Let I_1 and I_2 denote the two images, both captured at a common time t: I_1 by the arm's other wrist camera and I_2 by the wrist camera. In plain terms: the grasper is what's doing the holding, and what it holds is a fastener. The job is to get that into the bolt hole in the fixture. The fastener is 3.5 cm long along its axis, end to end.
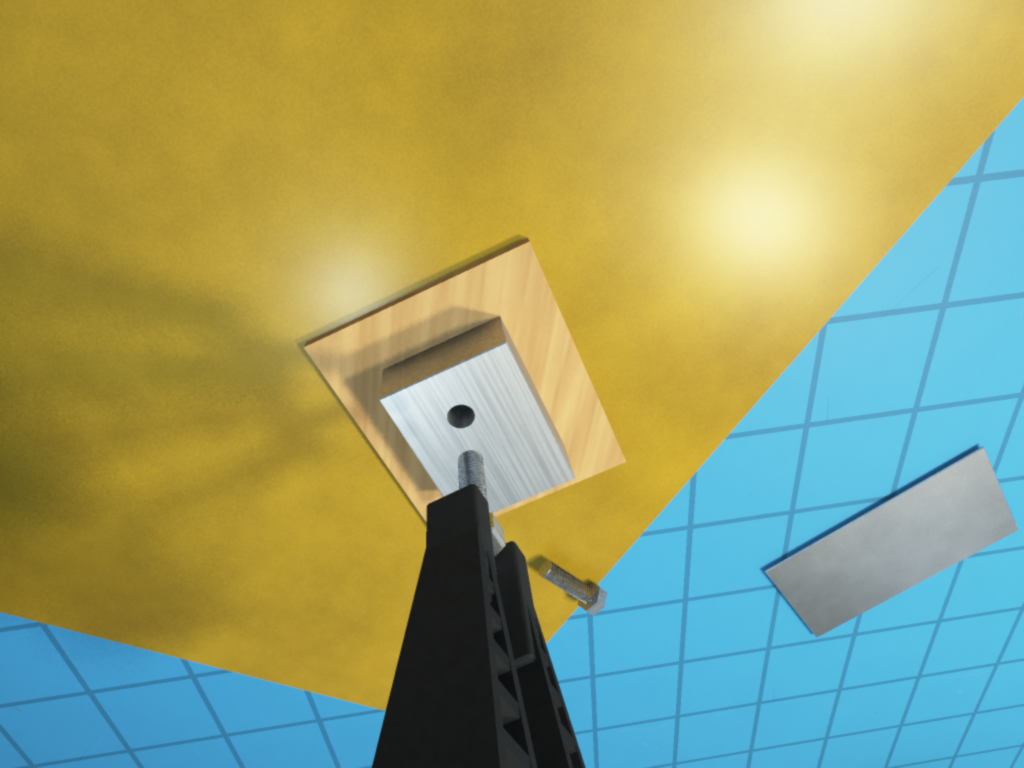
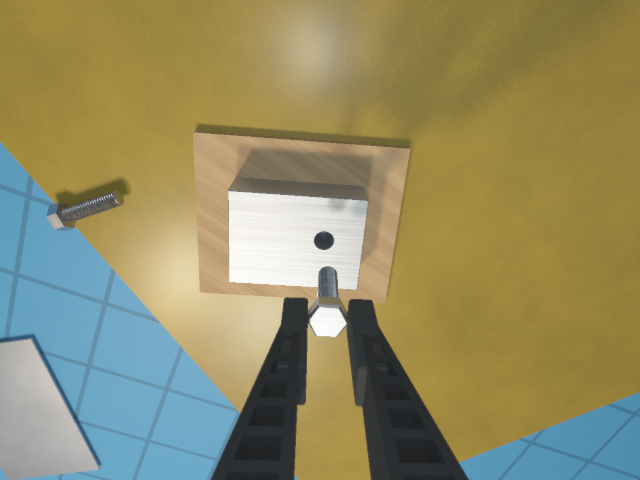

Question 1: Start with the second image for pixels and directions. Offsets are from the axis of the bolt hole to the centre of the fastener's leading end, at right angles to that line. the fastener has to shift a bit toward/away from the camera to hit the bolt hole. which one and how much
toward, 3 mm
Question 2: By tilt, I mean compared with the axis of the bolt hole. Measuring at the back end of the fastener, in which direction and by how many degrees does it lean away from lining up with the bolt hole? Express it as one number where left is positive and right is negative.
+1.7°
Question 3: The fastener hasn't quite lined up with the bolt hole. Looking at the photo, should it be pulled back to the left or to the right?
It should be pulled back to the left.
